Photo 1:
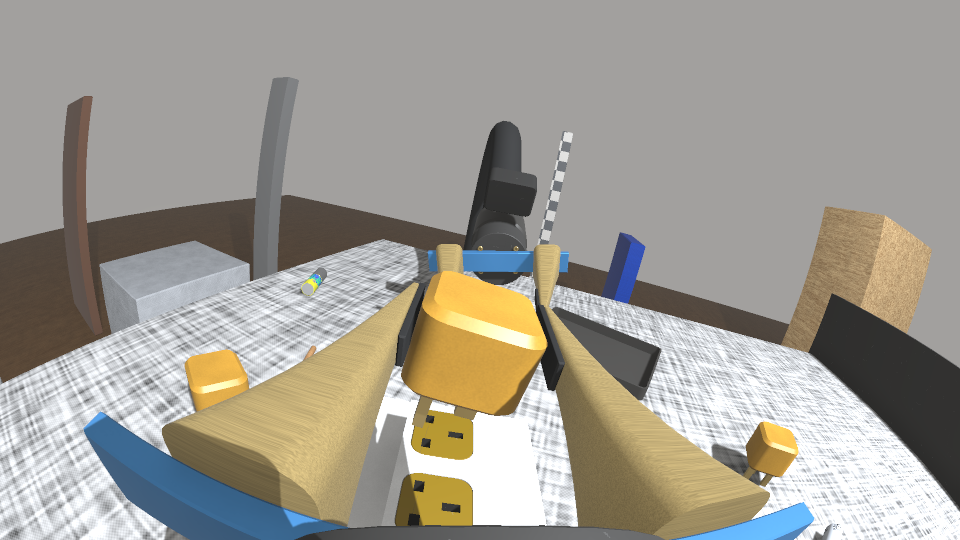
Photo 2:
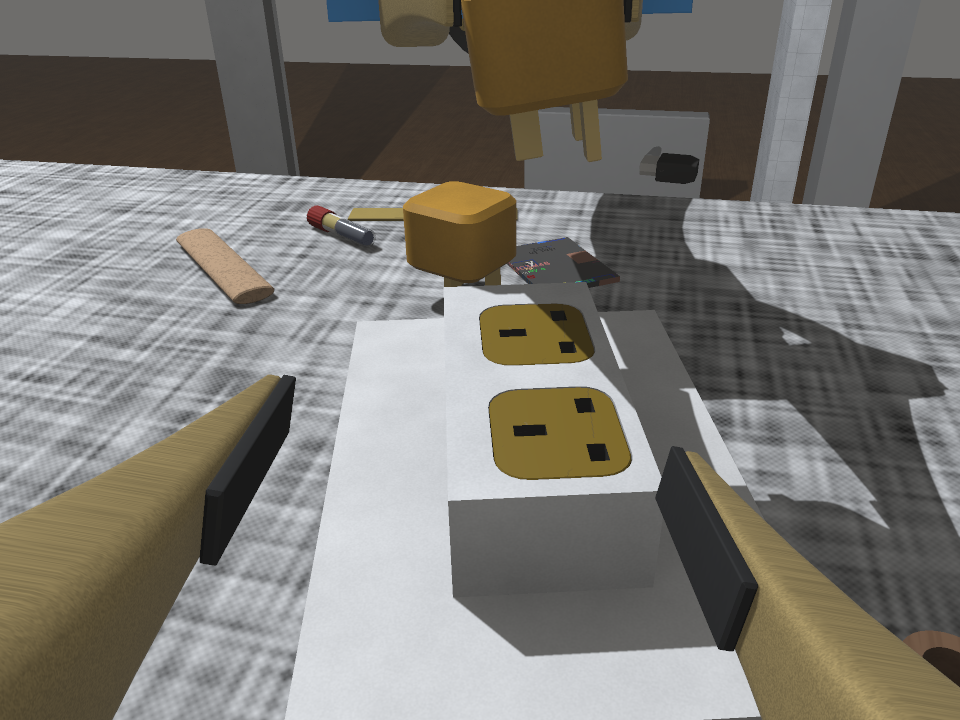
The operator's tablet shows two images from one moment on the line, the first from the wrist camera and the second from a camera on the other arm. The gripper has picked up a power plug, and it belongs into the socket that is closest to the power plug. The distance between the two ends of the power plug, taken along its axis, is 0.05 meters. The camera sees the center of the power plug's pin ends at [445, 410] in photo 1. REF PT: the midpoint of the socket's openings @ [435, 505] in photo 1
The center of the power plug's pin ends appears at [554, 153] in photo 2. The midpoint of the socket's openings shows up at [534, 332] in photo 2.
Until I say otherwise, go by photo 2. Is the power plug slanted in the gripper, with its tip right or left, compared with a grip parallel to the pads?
right
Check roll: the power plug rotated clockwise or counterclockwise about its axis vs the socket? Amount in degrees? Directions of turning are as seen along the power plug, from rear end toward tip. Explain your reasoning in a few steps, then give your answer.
Across its tip, its midline runs from [515, 160] to [593, 146]
Matched to the socket, that would run from [515, 160] to [593, 146]
So it's rolled about 0°
Answer: 0 degrees
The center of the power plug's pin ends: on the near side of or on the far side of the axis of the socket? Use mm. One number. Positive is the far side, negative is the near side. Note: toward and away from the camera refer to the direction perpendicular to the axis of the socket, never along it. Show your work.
Photo 2: tip at [554, 153], socket at [534, 332]
Photo 1: tip at [445, 410], socket at [435, 505]
Let g be the gap along the axis, d the offset away from photo 2's camera, and s the offset to the right in photo 2
s ≈ 4.6 mm
In photo 2 it looks 52.7 mm out along the axis: 0.87 g + 0.49 d = 52.7
In photo 1 it looks 37.6 mm out along the axis: 0.58 g - 0.82 d + 0.03 s = 37.6
Solving: g = 61.7 mm, d = -2.0 mm
Answer: -2.0
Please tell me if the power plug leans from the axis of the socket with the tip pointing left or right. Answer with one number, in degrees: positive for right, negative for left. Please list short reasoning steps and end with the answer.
Tip at [554, 153]
30 mm back along its center line: [542, 46]
If it were straight, that would be at [558, 44]
The difference has a component of 15.3 px left
At about 3.65 px/mm, that's 15.3 / 3.65 = 4.2 mm
Its rear end leans asin(4.2 / 30) = 8° that way, so its tip points right
Answer: 8
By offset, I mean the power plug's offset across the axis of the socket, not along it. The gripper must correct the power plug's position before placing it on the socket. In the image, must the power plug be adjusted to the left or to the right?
To the left
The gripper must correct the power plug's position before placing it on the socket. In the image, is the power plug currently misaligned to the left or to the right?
To the right
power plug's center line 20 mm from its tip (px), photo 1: [460, 370]
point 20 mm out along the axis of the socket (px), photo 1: [441, 482]
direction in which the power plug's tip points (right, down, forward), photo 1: [-0.33, 0.90, 0.27]
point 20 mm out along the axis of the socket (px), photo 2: [536, 278]
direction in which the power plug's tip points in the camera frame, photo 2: [0.16, 0.84, 0.51]
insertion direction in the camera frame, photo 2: [0.02, 0.86, 0.52]
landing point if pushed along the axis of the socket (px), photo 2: [548, 335]
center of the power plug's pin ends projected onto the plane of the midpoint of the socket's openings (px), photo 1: [427, 499]
